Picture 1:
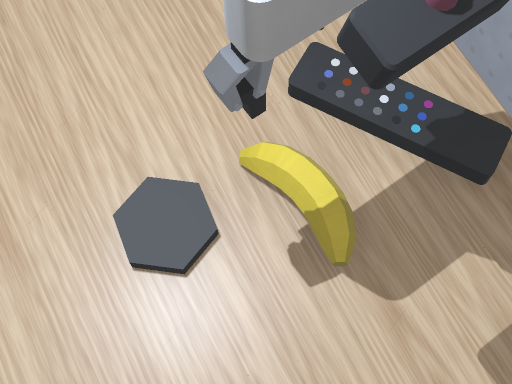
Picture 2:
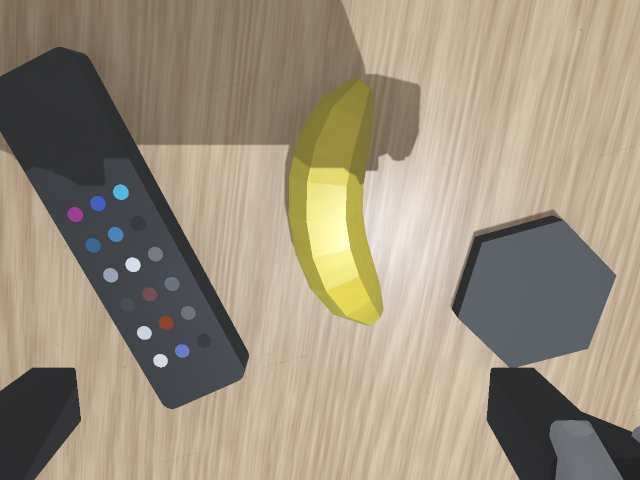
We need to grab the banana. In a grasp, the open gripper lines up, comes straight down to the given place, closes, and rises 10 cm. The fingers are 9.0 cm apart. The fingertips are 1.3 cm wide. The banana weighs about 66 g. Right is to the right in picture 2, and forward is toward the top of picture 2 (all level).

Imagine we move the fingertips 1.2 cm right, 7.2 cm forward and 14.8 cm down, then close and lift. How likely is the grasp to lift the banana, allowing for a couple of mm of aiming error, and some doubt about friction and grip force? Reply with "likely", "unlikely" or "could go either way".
could go either way

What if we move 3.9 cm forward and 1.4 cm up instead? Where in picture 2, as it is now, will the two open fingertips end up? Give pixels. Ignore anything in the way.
(22, 234) and (527, 234)
